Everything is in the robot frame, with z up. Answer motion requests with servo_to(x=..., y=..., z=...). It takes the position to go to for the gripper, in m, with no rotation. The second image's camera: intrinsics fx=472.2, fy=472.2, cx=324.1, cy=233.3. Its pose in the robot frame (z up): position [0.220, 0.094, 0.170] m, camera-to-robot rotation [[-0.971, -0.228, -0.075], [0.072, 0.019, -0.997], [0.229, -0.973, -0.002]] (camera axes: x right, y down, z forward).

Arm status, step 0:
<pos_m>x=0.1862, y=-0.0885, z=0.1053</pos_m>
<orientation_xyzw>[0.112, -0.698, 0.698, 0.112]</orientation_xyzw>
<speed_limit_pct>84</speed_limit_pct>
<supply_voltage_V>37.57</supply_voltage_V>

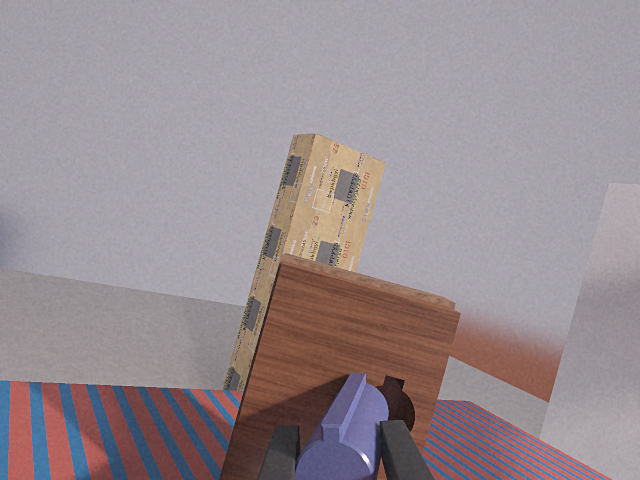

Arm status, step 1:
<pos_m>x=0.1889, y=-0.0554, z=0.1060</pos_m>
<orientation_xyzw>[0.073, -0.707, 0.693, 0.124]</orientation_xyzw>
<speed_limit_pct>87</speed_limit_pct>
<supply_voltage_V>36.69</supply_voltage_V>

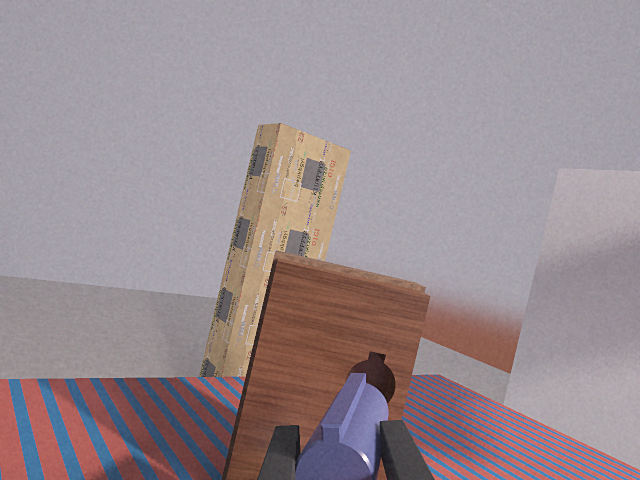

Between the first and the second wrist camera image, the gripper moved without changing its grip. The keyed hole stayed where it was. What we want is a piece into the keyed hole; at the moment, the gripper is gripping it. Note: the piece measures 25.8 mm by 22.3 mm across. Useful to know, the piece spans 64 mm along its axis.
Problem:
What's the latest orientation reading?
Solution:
[0.073, -0.707, 0.693, 0.124]
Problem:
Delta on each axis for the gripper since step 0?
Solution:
x=0.0027, y=0.0331, z=0.0007
